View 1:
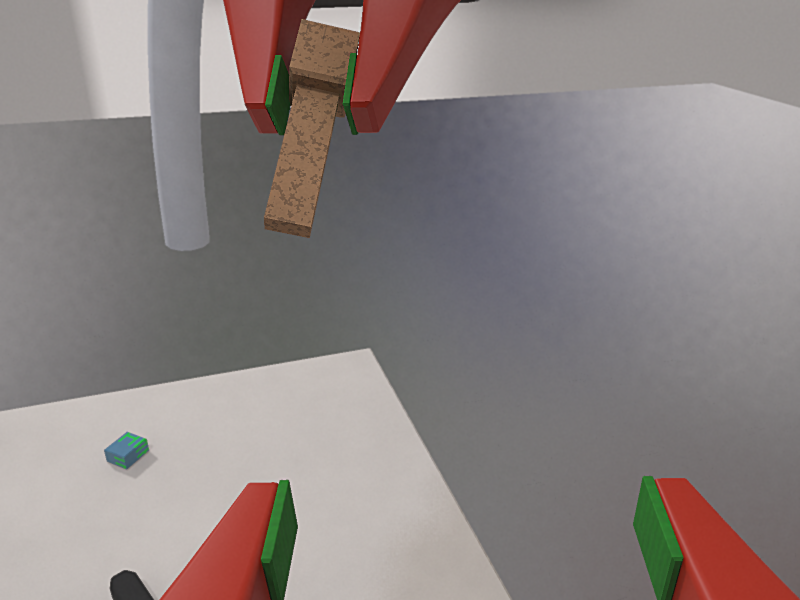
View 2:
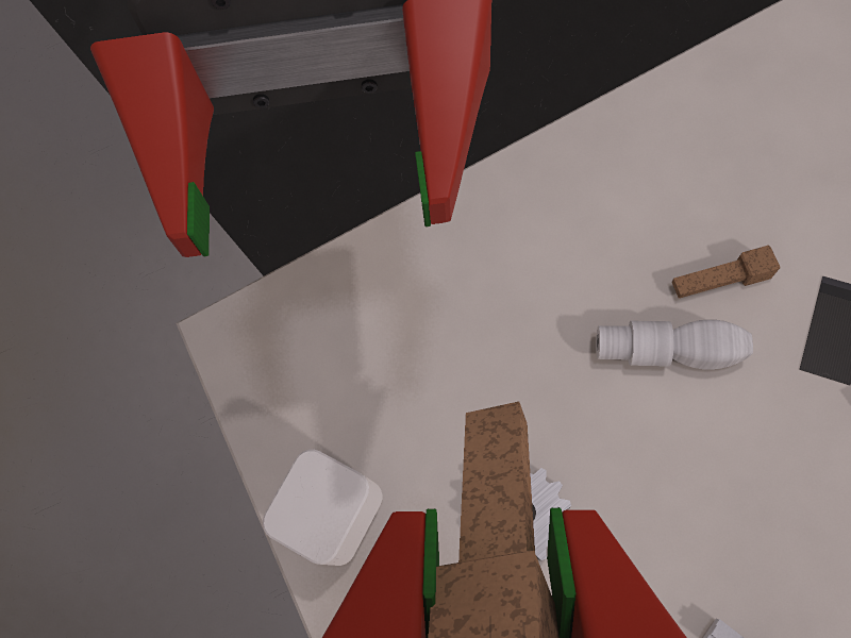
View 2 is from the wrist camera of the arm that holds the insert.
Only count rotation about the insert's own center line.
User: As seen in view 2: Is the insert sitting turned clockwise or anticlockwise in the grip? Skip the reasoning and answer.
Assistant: Anticlockwise
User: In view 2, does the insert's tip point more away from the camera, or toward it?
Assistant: Away
